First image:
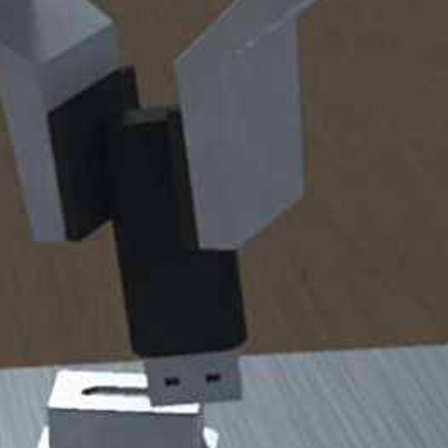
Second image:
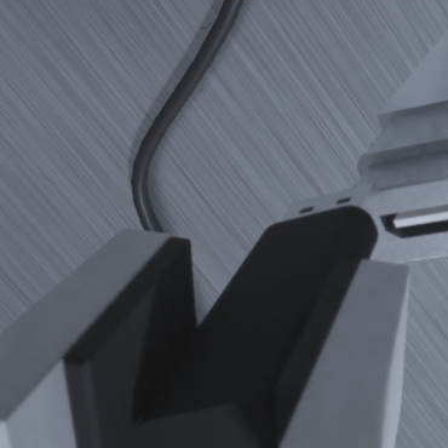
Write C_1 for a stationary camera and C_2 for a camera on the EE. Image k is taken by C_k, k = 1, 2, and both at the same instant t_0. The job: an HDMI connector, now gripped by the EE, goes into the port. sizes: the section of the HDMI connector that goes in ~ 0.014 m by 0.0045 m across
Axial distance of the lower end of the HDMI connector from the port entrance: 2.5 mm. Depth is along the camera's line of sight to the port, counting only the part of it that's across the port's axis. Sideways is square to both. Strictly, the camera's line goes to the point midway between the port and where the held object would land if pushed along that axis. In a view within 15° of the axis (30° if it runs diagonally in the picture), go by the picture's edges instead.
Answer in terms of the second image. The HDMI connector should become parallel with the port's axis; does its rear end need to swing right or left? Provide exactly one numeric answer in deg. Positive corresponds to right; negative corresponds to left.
-5
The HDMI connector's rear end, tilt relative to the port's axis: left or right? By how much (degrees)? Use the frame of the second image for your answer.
Right, 5 degrees
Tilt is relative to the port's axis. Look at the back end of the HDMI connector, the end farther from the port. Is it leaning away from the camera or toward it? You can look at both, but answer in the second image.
Toward it
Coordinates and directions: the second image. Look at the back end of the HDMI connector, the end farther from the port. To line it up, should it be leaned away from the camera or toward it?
Away
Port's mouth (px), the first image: (126, 391)
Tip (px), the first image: (197, 399)
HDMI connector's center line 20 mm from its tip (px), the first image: (180, 278)
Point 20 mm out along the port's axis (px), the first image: (126, 274)
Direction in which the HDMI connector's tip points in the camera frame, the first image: [0.22, 0.90, 0.37]
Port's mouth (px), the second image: (424, 222)
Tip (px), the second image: (338, 203)
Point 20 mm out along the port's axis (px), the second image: (378, 304)
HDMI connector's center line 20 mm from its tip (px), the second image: (296, 280)
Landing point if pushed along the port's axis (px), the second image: (345, 195)
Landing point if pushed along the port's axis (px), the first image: (196, 413)
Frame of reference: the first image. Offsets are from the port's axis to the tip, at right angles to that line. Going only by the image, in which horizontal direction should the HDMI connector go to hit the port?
Leftward
